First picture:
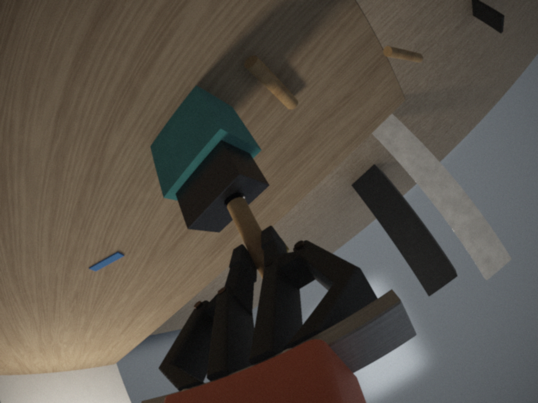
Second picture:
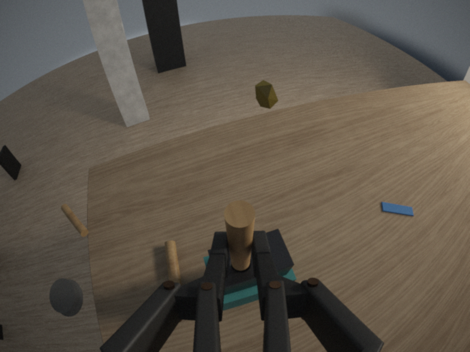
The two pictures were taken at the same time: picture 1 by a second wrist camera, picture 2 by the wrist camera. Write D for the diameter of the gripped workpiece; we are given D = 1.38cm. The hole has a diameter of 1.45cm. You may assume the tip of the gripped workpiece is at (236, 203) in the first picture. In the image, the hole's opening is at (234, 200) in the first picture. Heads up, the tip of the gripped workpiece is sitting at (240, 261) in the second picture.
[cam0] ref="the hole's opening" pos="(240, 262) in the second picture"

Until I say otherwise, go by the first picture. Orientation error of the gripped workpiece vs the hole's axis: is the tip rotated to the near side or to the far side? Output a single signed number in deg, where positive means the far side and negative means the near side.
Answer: 0
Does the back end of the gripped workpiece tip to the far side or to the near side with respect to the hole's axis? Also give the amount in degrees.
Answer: 0°
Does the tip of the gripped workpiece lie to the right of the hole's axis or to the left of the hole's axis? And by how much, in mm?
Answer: 0 mm
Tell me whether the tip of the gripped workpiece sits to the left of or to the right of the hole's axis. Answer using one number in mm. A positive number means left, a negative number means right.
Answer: 0
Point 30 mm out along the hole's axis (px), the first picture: (252, 235)
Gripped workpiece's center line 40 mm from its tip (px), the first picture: (261, 252)
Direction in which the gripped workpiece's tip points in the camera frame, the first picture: [-0.45, -0.76, 0.47]
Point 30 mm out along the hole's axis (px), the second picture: (240, 250)
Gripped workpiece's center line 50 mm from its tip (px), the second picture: (240, 236)
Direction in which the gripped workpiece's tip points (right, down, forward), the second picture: [0.03, 0.61, 0.79]
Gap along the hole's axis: 3 mm
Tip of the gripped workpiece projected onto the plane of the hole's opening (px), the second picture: (240, 262)
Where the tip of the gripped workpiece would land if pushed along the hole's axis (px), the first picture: (234, 200)
